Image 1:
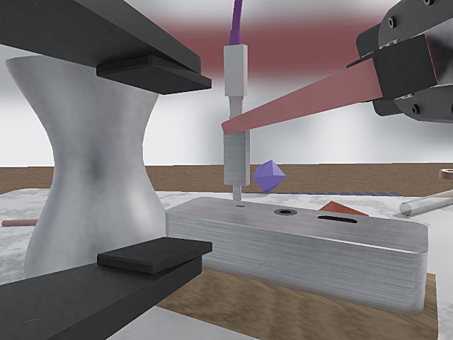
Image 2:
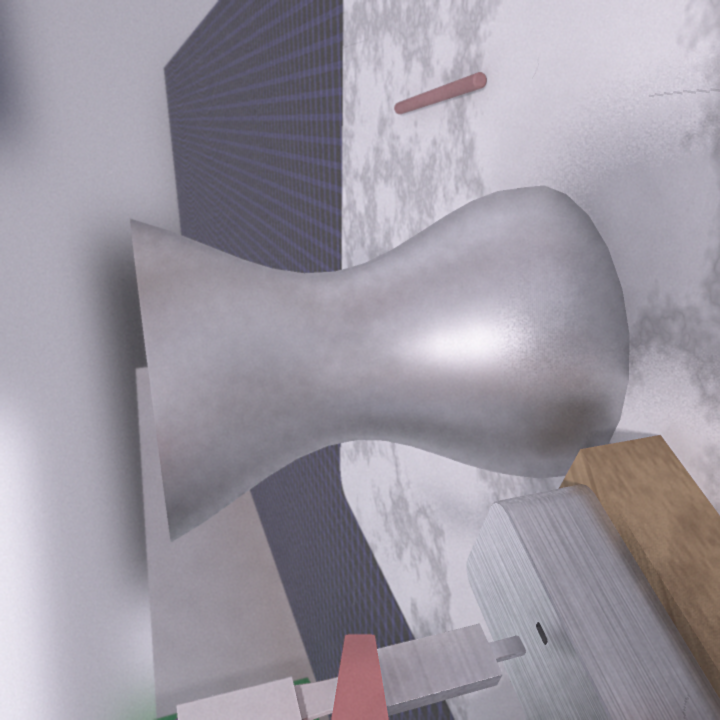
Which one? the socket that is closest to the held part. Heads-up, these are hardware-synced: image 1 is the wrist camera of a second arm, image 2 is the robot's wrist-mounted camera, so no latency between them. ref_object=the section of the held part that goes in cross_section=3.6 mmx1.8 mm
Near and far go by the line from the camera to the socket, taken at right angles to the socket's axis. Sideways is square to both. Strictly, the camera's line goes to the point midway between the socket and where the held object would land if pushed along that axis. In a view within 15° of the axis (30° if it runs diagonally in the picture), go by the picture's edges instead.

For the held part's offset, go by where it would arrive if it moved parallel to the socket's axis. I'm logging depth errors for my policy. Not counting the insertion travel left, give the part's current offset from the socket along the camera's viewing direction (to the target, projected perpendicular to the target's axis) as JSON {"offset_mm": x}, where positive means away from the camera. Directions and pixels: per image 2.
{"offset_mm": 2.9}
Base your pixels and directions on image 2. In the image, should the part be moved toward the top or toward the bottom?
Top
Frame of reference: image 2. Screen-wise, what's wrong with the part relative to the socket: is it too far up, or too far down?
It's too far down on the screen.
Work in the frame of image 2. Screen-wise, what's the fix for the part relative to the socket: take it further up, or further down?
Take it further up on the screen.
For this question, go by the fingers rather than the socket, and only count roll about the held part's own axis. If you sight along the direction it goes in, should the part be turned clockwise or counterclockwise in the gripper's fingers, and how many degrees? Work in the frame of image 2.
Counterclockwise, 19.4 degrees
